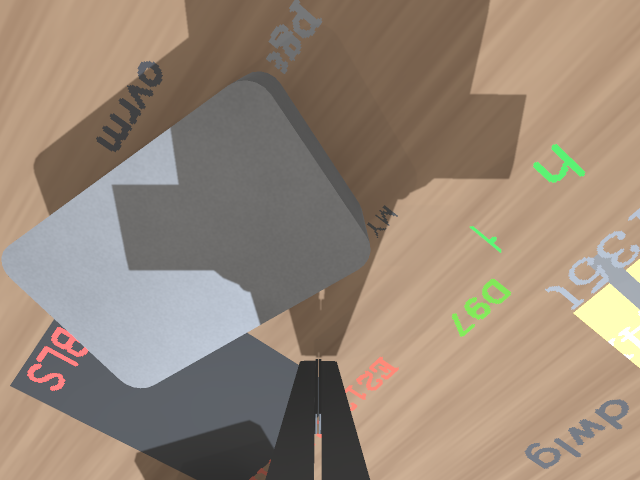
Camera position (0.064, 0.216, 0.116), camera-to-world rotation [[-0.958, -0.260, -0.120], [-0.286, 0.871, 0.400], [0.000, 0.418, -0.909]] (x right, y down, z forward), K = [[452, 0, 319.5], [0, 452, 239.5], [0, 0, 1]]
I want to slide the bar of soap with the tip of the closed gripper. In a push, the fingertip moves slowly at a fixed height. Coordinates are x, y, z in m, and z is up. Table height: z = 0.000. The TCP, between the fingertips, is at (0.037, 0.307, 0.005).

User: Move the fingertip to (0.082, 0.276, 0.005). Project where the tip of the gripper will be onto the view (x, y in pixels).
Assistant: (192, 242)

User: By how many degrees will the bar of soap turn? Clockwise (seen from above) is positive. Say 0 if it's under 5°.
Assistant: 24

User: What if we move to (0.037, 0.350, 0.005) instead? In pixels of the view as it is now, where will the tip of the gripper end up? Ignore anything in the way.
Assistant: (283, 460)

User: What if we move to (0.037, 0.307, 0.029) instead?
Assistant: (318, 429)

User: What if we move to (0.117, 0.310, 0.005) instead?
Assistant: (53, 314)

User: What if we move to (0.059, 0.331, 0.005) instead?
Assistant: (232, 408)

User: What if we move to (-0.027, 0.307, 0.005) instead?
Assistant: (505, 412)
